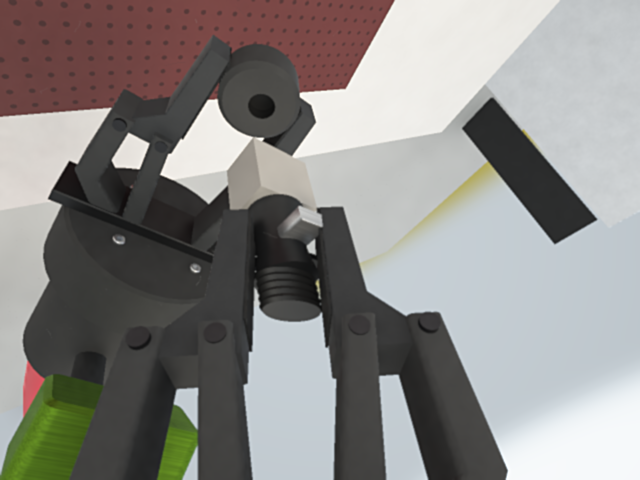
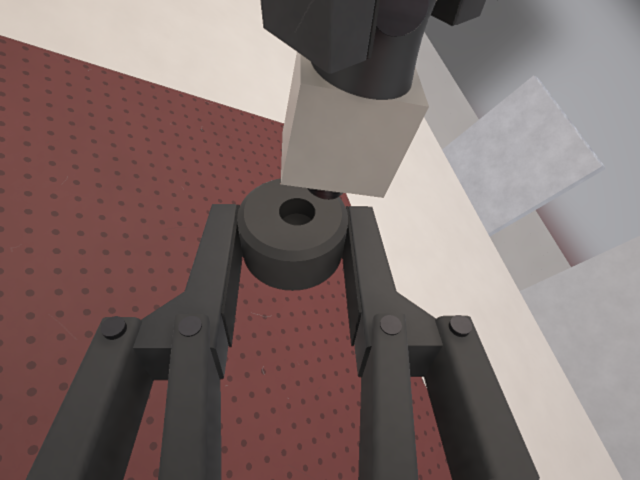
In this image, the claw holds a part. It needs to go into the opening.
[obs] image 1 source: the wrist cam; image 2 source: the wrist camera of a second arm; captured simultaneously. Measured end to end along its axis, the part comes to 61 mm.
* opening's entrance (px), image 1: (261, 106)
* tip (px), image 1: (264, 154)
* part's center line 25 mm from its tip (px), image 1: (273, 207)
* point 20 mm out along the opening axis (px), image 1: (260, 137)
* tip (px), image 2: (324, 185)
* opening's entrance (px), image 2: (297, 211)
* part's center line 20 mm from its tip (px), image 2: (349, 108)
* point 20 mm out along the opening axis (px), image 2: (298, 151)
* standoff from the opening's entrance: 16.4 mm
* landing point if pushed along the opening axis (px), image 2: (320, 231)
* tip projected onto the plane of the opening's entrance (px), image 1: (264, 128)
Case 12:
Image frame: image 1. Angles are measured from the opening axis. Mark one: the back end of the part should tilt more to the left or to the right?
left
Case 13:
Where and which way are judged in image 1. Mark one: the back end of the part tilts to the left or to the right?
right
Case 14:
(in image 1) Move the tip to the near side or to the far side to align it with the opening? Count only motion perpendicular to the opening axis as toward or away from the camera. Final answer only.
near side
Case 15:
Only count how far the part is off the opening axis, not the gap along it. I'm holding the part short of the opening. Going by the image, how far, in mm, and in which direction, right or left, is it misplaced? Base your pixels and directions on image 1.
1.3 mm, right
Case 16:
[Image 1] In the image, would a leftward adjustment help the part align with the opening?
Yes
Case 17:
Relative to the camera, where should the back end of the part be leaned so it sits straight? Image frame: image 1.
Toward the camera
